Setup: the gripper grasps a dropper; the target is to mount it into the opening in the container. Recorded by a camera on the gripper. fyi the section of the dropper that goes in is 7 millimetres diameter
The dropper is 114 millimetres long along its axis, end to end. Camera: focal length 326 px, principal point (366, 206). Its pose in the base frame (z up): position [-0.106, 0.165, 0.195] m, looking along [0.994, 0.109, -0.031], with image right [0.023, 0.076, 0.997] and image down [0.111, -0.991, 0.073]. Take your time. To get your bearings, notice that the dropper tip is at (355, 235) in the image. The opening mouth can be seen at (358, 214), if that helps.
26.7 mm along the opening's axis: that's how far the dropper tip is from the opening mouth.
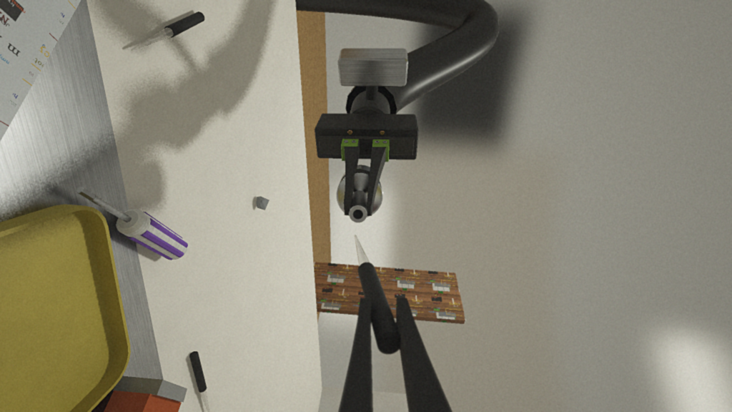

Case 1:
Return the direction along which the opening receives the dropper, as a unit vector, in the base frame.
[0.93, 0.36, -0.05]
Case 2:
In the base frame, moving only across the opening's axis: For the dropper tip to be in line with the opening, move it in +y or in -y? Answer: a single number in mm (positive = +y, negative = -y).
6.8
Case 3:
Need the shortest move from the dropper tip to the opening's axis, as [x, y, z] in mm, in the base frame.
[-2.6, 6.8, 0.9]
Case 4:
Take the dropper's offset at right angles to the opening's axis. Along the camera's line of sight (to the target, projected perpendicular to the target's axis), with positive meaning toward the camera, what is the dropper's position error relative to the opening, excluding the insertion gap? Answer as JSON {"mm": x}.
{"mm": -7.3}
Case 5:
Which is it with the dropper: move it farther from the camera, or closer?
Move it closer to the camera, 7.3 mm.
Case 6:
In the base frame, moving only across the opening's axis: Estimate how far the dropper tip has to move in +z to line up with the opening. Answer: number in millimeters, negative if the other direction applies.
0.9
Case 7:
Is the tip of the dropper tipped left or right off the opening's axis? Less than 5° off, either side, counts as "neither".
left
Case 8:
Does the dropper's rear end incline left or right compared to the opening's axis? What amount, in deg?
right, 8°
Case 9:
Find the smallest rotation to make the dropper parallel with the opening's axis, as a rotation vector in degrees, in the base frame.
[3, -7, 1]
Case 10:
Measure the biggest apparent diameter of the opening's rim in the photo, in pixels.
10 px
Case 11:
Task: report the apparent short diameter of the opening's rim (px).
10 px
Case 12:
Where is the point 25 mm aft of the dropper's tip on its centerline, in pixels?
(359, 249)
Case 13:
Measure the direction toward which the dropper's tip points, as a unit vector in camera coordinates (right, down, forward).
[-0.14, -0.25, 0.96]
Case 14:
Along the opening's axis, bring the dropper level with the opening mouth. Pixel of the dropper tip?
(356, 223)
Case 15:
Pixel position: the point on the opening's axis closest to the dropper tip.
(357, 225)
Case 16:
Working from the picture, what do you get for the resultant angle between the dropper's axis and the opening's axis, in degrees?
8°
